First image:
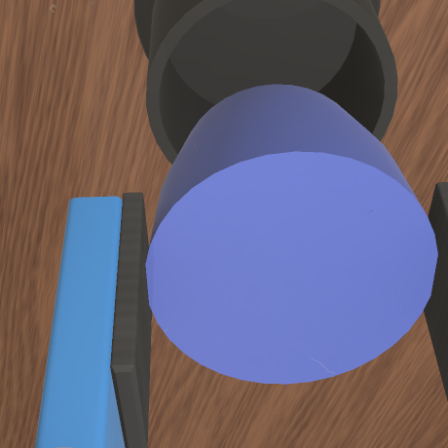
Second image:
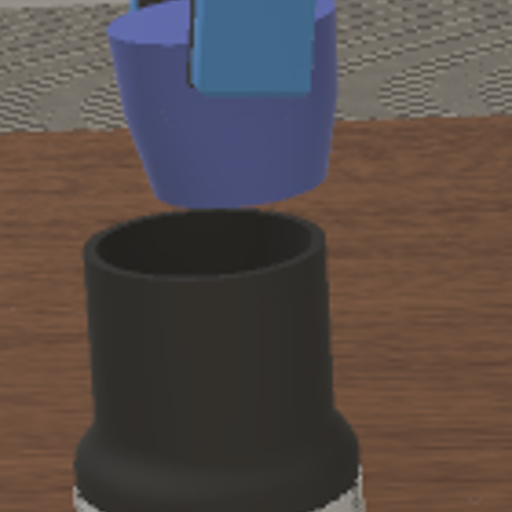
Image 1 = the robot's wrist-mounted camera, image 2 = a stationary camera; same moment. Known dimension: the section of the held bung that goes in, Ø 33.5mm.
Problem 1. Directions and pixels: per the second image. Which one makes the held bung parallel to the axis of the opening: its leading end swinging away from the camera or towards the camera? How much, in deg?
1 degree towards

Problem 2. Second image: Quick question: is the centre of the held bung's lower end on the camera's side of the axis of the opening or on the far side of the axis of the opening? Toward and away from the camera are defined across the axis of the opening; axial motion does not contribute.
far side

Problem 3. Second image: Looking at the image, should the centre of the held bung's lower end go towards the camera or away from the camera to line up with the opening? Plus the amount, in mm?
1.0 mm towards

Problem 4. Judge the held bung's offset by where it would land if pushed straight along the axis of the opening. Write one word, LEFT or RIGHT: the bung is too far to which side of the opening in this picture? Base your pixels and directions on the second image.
RIGHT

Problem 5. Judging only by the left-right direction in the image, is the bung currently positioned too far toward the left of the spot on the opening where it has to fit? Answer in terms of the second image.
No

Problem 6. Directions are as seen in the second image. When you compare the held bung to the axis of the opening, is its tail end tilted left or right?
left

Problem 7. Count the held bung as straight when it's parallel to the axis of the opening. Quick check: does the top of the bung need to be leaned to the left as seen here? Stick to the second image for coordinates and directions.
No.
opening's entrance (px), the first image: (271, 102)
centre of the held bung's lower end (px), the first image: (272, 169)
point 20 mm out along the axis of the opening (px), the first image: (282, 176)
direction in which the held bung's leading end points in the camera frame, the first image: [-0.01, -0.60, 0.80]
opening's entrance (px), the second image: (204, 242)
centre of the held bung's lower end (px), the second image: (240, 181)
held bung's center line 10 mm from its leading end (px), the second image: (233, 119)
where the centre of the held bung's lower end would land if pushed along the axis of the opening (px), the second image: (243, 238)
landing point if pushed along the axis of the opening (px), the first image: (268, 137)
